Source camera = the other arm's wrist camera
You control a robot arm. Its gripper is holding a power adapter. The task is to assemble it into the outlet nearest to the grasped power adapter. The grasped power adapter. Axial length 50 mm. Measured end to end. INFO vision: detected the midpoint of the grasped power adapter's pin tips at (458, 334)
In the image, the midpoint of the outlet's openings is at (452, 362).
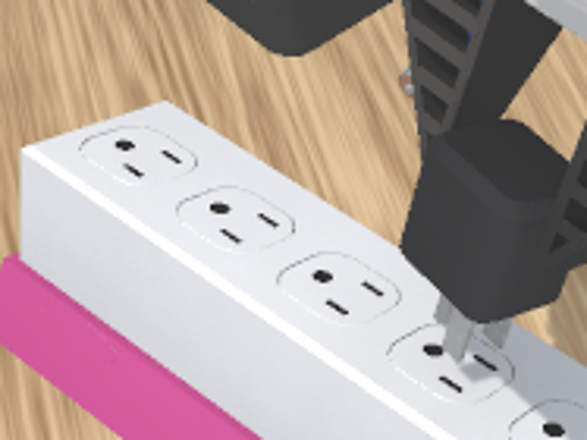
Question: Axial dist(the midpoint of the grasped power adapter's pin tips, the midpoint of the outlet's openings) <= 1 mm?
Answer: No

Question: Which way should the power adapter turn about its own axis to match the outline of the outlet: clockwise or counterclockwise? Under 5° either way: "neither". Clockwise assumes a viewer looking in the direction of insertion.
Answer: Counterclockwise

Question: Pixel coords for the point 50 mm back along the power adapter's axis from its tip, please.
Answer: (516, 159)

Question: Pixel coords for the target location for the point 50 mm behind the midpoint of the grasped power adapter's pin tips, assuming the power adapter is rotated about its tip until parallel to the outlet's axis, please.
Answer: (499, 150)

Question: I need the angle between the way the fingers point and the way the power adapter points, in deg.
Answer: 21°

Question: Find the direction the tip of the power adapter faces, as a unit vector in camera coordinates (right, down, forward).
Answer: [-0.29, 0.75, 0.60]

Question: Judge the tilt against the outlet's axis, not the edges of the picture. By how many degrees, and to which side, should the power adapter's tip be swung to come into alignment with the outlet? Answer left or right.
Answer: 4 degrees, right

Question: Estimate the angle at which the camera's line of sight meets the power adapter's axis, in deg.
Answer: 52°

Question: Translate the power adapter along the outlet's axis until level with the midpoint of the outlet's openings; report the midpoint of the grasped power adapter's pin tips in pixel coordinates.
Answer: (452, 362)
